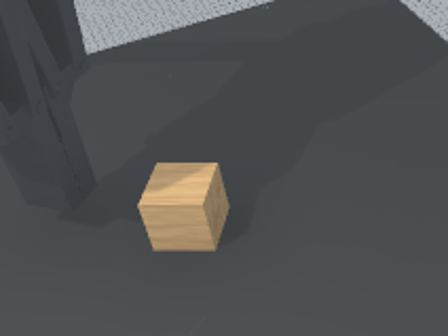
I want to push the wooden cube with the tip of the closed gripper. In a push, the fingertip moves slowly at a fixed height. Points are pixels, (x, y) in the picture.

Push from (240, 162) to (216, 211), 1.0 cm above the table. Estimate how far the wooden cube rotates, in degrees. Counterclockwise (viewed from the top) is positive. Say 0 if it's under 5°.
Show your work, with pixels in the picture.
In the picture, it goes mostly down.
The center of mass is at (186, 206). Projected to the push's height, it's at (187, 210).
The push's line passes right of the center of mass.
Pushing down, right of the center of mass, turns it clockwise.
Answer: -36
